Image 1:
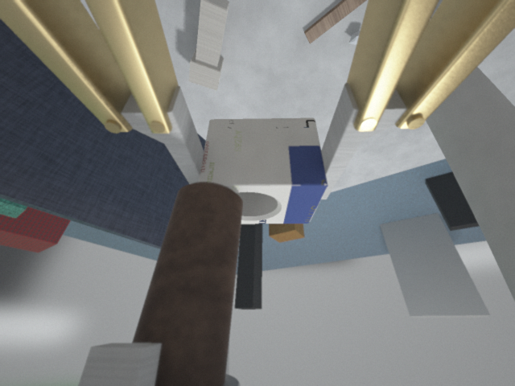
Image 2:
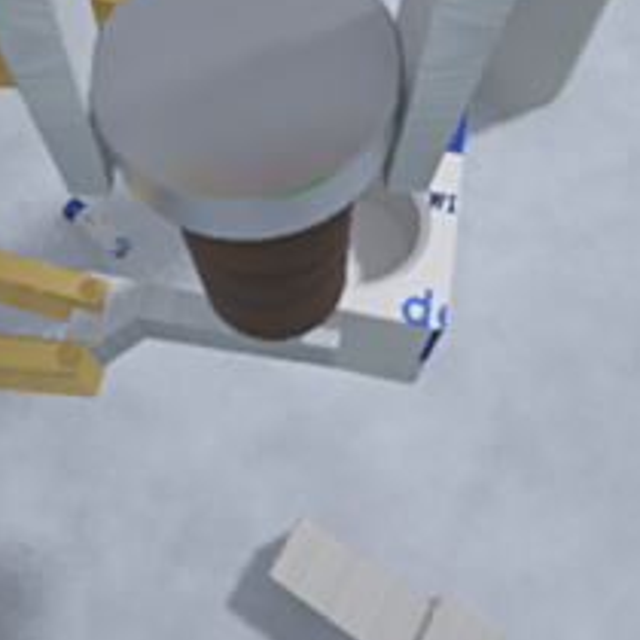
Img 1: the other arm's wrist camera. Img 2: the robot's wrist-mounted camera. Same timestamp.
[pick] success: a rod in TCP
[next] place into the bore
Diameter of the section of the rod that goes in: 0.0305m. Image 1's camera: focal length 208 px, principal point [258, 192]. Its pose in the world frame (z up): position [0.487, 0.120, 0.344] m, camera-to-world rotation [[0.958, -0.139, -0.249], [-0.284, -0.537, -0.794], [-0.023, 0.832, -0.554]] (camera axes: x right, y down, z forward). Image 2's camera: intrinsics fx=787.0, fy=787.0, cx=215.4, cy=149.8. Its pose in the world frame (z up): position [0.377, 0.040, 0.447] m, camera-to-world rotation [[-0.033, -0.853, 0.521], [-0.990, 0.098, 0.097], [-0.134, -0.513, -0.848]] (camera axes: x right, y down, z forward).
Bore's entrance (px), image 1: [249, 208]
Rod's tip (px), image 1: [211, 197]
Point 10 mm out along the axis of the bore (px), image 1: [248, 226]
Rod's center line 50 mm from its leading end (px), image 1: [187, 320]
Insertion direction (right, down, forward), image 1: [0.00, -0.86, 0.50]
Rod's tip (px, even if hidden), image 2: [274, 272]
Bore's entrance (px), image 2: [350, 214]
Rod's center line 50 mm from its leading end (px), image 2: [257, 160]
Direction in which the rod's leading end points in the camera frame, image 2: [0.12, 0.49, 0.87]
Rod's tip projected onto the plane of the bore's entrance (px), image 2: [274, 274]
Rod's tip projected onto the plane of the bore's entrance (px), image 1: [211, 196]
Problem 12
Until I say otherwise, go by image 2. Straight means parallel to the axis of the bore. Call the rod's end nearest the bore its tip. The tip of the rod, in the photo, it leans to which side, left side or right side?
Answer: right
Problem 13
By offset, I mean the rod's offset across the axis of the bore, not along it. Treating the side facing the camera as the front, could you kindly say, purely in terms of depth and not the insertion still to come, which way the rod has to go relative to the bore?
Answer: Toward the back
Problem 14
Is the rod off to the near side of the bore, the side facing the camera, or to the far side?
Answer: near
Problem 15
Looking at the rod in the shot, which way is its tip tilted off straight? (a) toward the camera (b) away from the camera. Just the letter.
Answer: b
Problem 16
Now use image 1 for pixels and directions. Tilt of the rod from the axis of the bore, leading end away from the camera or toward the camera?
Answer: Away
